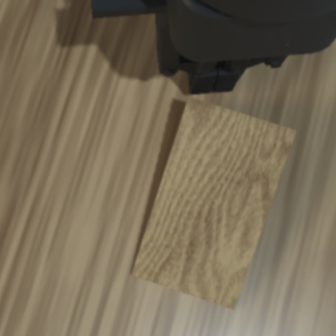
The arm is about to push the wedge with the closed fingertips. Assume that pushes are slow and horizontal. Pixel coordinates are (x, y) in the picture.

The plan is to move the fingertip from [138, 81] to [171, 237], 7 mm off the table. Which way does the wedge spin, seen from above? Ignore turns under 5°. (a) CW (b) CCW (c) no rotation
b
